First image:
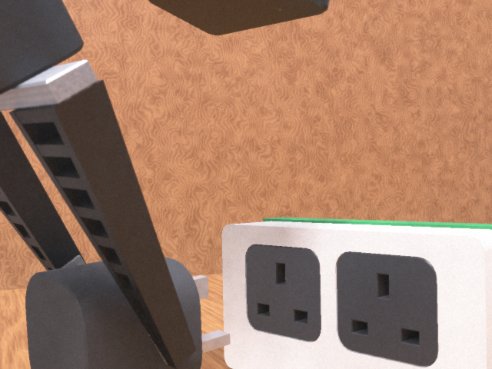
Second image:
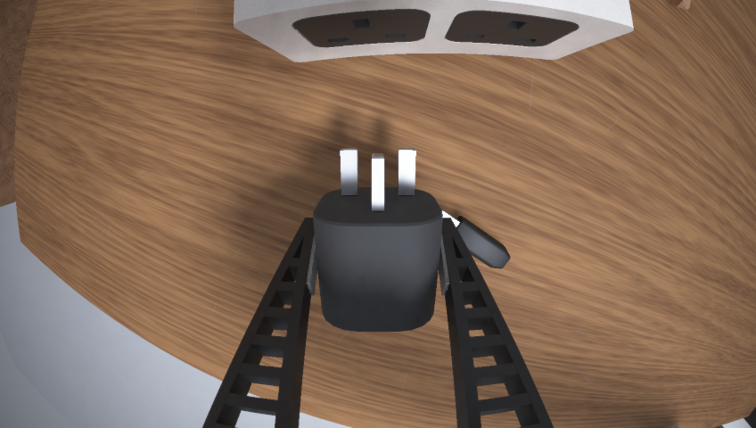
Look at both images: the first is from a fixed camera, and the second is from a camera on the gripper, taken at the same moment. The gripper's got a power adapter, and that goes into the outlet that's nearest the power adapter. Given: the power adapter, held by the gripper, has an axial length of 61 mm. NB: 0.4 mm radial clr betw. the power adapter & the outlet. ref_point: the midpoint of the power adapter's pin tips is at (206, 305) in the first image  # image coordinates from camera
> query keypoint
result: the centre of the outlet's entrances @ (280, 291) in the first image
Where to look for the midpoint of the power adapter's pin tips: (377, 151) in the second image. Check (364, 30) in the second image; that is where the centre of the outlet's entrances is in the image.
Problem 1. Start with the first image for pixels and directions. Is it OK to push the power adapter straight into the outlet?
No. Tilt the power adapter's tail end 3.3° up in the image and 3.9° closer to the camera, pivoting on its tip. Turn it 3.6° counterclockwise, as seen from its tail end. Shift the power adapter 2.9 mm farther from the camera. Then slide it straight in.
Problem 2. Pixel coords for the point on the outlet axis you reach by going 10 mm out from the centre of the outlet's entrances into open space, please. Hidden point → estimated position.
(264, 294)
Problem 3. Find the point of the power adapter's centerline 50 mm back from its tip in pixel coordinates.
(84, 337)
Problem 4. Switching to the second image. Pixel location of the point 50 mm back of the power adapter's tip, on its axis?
(377, 277)
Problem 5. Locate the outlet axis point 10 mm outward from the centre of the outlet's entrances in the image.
(365, 56)
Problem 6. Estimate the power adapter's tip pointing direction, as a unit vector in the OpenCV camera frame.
[0.00, -0.94, -0.33]
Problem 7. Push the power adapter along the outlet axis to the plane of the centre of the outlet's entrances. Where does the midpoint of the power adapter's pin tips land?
(372, 29)
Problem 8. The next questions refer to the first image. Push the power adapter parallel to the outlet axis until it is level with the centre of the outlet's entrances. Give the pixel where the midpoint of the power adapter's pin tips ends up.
(285, 290)
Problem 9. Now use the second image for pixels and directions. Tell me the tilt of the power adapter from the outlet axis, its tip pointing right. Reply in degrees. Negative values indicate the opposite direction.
2.6
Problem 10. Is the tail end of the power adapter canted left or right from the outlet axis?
left
